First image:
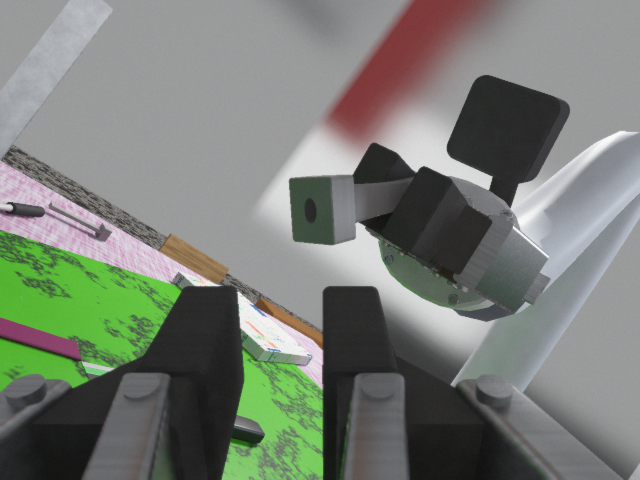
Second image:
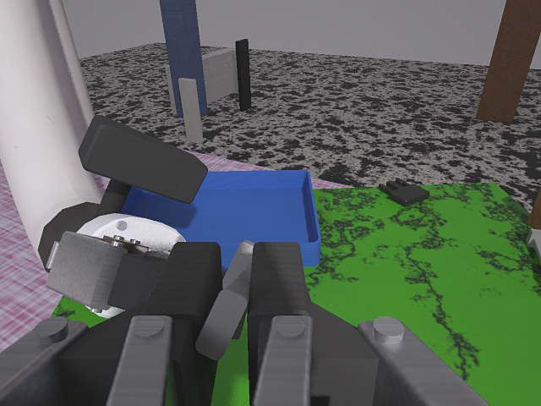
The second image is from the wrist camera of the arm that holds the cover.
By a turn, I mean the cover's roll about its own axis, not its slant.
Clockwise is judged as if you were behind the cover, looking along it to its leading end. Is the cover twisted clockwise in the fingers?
yes
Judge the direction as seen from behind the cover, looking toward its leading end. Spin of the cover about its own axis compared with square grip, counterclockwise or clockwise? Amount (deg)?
clockwise, 26°
